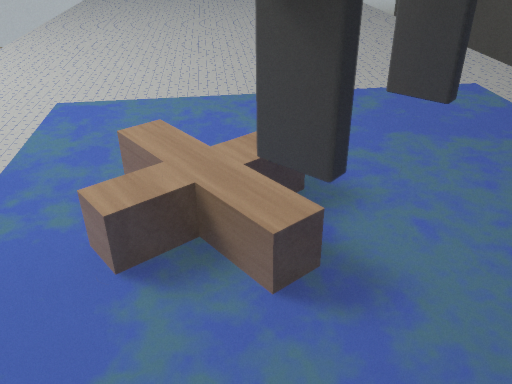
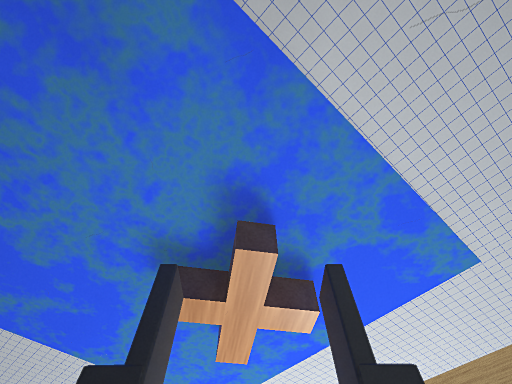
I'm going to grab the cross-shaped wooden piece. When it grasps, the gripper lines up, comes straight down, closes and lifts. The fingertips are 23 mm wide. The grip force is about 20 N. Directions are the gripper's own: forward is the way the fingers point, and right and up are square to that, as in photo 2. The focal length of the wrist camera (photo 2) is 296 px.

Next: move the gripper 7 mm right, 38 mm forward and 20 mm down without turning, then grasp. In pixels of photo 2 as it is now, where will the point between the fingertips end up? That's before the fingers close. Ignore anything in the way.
(263, 254)

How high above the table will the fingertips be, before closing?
32 mm

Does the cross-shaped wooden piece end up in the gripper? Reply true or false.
false
